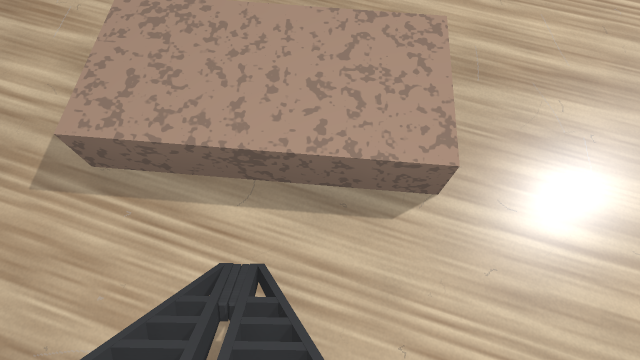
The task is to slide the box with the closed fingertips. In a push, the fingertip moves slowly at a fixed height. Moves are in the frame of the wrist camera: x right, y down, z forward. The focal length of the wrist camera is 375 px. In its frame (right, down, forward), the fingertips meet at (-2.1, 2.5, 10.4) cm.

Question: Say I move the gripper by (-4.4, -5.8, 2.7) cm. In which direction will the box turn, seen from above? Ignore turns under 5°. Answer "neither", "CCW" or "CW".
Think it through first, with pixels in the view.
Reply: The push goes from (242, 271) to (132, 84).
In the view, it goes mostly up.
The center of mass is at (272, 90). Projected to the push's height, it's at (273, 96).
The push's line passes left of the center of mass.
Pushing up, left of the center of mass, turns it clockwise.
Answer: CW

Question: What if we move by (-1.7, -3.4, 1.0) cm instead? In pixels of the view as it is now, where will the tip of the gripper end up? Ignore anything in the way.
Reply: (193, 151)

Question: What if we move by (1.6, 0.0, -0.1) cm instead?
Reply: (299, 272)

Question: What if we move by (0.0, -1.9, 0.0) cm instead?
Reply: (242, 201)
